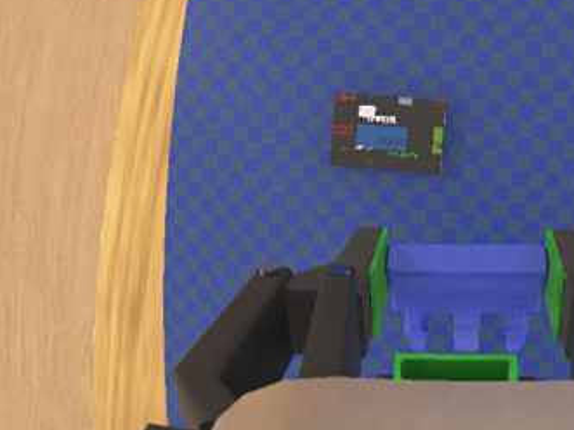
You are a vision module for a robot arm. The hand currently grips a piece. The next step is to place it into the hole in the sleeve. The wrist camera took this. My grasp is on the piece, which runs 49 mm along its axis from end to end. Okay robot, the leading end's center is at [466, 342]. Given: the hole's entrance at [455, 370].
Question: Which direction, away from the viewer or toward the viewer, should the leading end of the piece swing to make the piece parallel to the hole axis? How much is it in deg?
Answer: 0 degrees
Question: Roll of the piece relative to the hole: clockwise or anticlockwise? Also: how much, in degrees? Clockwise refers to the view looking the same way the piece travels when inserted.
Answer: 0 degrees
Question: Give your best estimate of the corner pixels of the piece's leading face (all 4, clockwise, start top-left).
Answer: [414, 331], [518, 332], [519, 352], [413, 351]
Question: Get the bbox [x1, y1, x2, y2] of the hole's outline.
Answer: [399, 358, 511, 381]
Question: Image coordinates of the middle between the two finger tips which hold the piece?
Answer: [467, 258]
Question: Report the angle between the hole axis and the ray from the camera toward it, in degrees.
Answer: 22
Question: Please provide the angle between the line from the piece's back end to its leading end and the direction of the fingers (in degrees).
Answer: 58
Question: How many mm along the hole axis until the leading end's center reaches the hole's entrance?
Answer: 20.5 mm
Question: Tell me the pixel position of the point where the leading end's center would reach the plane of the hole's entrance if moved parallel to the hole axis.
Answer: [466, 367]
